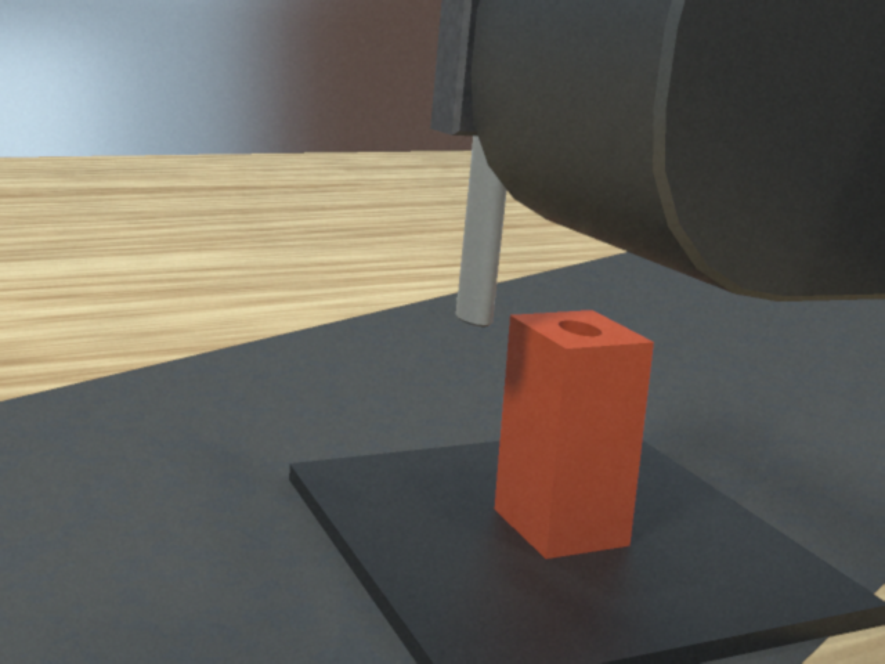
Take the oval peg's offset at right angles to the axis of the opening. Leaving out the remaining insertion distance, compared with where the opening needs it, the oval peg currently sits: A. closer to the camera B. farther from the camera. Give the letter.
A
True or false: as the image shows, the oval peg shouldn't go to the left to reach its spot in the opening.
True
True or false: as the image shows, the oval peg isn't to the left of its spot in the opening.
False
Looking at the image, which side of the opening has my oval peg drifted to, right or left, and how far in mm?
Left, 20 mm
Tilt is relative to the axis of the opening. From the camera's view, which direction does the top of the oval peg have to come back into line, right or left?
Left
